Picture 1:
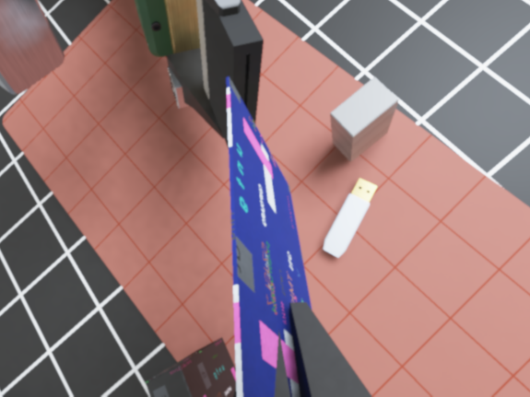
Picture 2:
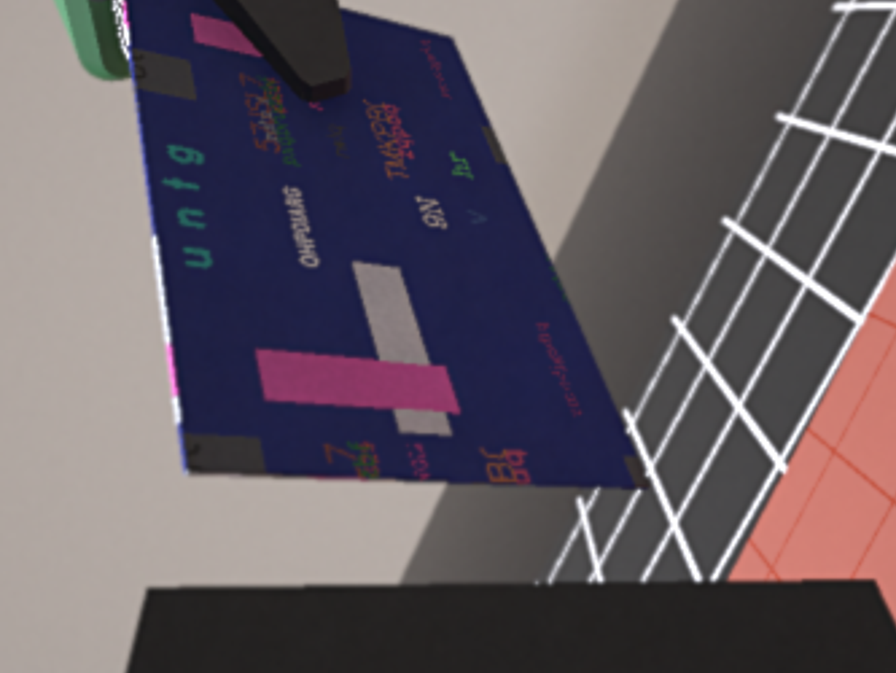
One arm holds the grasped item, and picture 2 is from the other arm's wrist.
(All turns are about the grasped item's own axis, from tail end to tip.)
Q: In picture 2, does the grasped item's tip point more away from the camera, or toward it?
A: Toward

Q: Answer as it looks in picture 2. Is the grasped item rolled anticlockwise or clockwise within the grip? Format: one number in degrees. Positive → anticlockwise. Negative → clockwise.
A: -23

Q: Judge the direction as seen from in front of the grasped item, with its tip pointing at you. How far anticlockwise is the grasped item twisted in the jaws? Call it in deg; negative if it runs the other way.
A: -23
